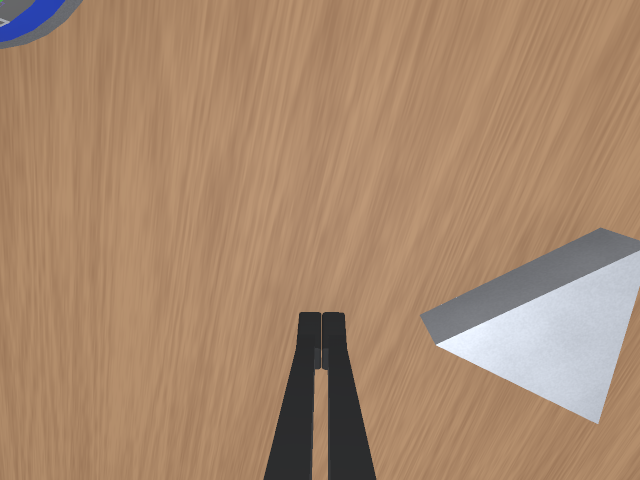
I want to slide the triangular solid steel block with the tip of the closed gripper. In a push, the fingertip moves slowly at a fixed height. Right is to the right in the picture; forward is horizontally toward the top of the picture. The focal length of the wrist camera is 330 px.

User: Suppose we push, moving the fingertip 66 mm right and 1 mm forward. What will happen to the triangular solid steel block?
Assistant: It slides along with almost no turn.

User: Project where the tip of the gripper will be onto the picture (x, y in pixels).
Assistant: [503, 321]

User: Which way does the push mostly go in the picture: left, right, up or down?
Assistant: right

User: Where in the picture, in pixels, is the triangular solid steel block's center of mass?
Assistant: [541, 327]

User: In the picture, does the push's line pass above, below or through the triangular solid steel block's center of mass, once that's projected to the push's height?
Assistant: Through it

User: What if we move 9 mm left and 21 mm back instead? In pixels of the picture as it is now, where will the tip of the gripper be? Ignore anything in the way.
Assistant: [298, 368]

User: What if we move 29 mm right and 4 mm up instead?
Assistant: [404, 327]
